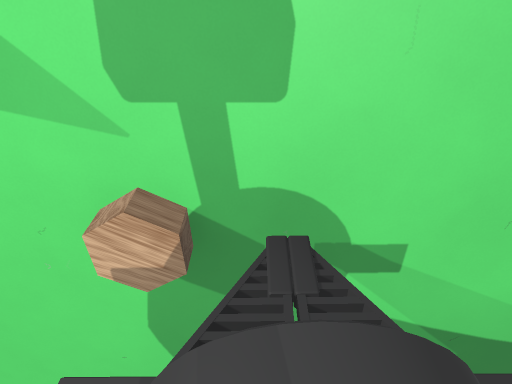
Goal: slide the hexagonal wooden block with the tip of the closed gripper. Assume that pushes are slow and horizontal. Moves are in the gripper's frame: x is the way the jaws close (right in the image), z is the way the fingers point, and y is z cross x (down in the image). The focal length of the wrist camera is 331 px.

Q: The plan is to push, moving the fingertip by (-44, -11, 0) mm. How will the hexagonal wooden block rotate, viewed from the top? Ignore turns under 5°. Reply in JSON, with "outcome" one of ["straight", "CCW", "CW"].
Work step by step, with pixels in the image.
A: The push goes from (287, 242) to (168, 221).
In the image, it goes mostly left.
The center of mass is at (142, 241). Projected to the push's height, it's at (141, 245).
The push's line passes above the center of mass.
Pushing left, above the center of mass, turns it counterclockwise.
Answer: {"outcome": "CCW"}
